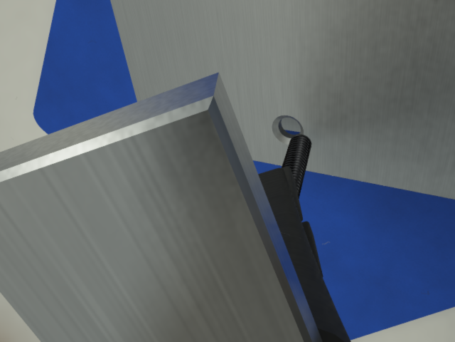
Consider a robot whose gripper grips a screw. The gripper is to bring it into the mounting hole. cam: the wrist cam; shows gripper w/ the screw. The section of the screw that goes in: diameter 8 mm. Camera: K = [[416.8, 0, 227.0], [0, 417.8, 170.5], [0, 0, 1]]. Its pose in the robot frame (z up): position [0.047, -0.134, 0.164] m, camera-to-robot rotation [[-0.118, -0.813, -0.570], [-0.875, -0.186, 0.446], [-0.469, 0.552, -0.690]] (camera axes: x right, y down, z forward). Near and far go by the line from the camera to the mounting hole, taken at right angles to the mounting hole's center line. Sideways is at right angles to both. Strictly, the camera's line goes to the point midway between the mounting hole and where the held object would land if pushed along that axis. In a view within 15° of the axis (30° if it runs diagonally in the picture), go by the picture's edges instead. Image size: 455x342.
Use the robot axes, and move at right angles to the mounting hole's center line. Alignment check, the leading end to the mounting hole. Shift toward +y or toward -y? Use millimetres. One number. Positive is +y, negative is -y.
9
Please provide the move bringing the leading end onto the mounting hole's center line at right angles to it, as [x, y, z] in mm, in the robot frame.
[-2.2, 9.2, 0.0]
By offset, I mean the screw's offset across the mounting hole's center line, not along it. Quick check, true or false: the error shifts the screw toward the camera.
True
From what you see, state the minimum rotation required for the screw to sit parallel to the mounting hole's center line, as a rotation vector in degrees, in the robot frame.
[-11, 3, 0]
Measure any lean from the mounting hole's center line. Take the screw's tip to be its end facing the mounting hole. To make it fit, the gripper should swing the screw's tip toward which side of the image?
Right
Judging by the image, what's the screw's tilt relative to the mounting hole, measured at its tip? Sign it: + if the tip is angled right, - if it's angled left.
-11.0°
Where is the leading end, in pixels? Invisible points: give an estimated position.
(300, 142)
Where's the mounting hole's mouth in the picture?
(287, 130)
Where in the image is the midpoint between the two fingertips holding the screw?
(277, 209)
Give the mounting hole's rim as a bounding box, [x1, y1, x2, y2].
[276, 119, 298, 140]
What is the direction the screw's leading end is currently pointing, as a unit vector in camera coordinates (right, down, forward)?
[0.29, -0.62, 0.73]
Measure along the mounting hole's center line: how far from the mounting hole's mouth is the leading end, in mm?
10 mm
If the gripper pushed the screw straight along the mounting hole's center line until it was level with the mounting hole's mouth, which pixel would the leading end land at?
(310, 128)
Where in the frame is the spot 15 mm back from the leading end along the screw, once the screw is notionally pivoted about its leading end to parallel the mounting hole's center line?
(285, 165)
